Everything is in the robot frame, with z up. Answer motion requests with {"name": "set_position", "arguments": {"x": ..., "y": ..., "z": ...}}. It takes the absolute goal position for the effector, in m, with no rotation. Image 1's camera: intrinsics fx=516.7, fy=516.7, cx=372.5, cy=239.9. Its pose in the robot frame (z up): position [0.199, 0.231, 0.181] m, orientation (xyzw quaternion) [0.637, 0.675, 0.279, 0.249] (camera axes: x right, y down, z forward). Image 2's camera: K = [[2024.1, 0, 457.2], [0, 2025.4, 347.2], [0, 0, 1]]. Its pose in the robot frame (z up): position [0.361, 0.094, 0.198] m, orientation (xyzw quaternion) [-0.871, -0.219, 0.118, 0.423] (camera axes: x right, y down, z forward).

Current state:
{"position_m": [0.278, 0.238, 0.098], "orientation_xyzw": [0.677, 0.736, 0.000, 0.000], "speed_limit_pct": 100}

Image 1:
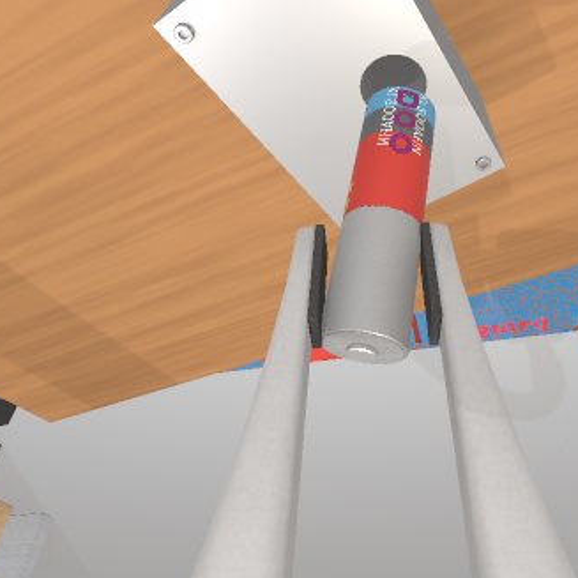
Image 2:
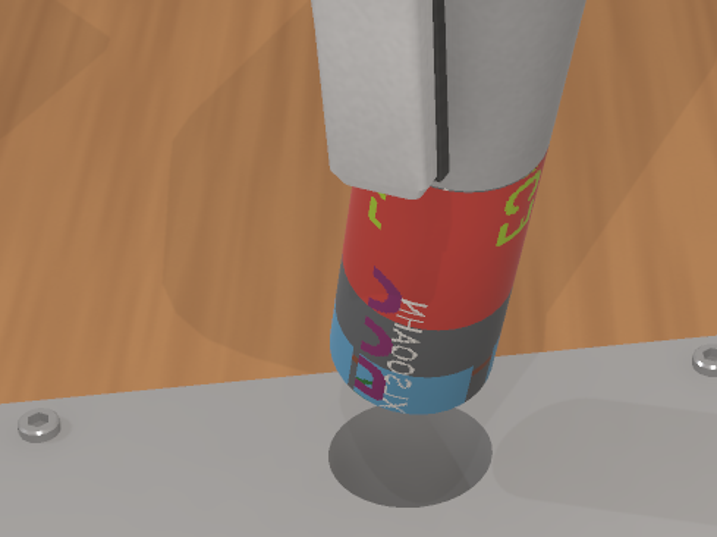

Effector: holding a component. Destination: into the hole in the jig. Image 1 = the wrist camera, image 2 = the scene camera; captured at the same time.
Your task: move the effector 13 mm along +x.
{"name": "set_position", "arguments": {"x": 0.291, "y": 0.238, "z": 0.098}}

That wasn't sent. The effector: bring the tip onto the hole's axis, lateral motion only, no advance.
{"name": "set_position", "arguments": {"x": 0.278, "y": 0.237, "z": 0.098}}

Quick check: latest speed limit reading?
100%
